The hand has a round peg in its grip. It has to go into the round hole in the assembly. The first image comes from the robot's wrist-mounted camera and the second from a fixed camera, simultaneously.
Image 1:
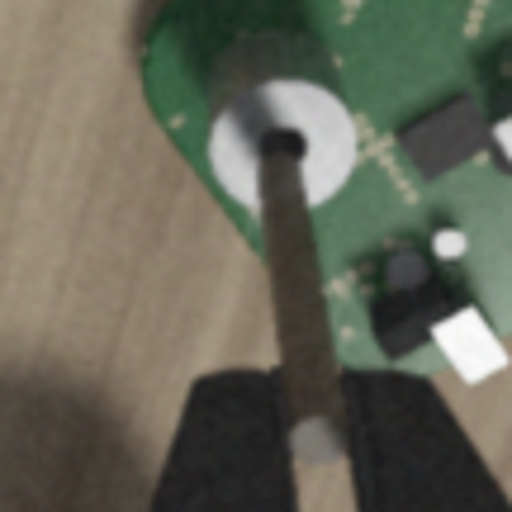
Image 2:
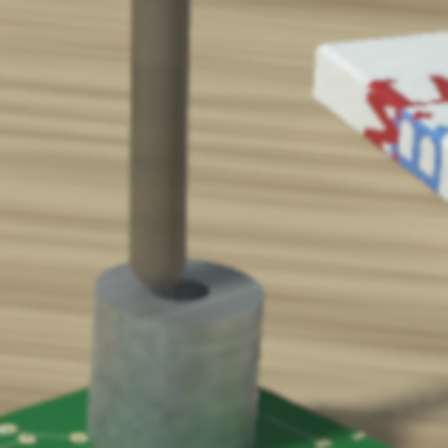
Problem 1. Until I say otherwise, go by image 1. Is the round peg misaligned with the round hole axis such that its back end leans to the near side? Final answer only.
no
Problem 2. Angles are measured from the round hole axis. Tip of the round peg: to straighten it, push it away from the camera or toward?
Away
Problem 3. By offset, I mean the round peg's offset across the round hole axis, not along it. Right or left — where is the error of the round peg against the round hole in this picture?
Left
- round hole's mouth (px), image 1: x=283, y=147
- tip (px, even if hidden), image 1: x=277, y=165
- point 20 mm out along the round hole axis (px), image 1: x=299, y=243
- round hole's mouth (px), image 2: x=179, y=289
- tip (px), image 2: x=157, y=286
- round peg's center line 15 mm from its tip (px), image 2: x=159, y=125
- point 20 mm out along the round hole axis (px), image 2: x=193, y=73
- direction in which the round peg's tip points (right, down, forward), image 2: [-0.01, 0.88, 0.47]
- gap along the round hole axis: 0 mm
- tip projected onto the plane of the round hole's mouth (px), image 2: x=156, y=287
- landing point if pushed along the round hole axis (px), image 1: x=277, y=164
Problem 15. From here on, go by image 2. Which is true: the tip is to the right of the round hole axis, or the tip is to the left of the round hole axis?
left
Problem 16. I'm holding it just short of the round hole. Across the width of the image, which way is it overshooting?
To the left.
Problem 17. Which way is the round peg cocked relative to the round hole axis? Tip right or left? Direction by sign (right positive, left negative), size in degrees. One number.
2.4
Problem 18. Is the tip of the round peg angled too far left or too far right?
Too far right
